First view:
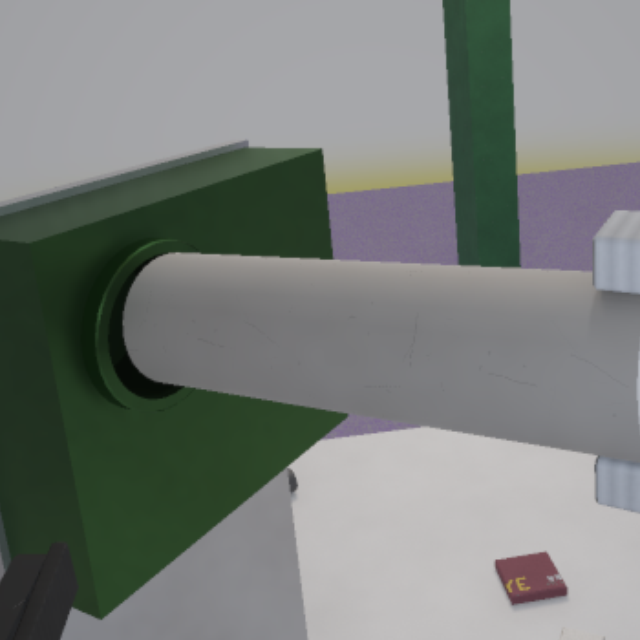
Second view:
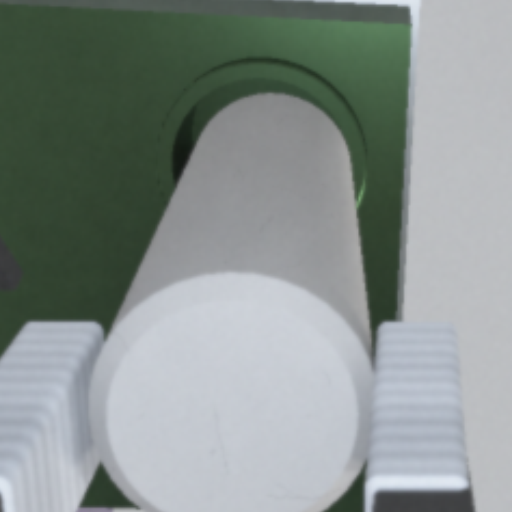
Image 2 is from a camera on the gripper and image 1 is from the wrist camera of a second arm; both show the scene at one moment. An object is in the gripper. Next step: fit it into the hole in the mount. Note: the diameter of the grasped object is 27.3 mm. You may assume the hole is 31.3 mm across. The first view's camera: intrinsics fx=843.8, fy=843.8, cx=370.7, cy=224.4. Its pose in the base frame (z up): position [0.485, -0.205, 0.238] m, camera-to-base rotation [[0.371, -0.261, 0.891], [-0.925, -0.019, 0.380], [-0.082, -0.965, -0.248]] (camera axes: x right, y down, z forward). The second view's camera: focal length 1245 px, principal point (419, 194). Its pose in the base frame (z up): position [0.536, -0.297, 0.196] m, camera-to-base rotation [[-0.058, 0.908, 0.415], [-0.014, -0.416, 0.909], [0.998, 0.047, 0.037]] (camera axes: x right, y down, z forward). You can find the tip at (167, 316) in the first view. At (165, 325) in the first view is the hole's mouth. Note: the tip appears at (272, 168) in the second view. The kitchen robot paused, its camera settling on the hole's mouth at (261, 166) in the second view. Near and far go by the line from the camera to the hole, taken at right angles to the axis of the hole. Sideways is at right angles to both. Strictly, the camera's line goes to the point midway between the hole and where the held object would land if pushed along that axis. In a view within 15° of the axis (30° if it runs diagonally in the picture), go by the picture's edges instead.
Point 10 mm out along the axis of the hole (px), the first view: (200, 331)
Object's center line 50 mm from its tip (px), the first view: (363, 337)
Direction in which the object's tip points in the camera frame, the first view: [-0.83, -0.01, 0.55]
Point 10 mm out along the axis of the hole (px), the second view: (255, 180)
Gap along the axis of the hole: 1 mm
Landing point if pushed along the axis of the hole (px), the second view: (273, 167)
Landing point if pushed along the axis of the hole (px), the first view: (164, 316)
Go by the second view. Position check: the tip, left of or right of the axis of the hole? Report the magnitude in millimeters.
Right, 2 mm
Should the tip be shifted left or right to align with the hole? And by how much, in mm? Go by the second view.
Left, 2 mm
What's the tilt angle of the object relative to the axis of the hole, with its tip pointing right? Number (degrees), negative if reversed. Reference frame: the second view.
-2
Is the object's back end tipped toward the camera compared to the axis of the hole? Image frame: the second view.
Yes
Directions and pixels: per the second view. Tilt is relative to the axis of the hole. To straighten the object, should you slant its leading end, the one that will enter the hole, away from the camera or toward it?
toward
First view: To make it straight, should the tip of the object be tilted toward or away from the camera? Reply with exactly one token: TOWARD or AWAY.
TOWARD
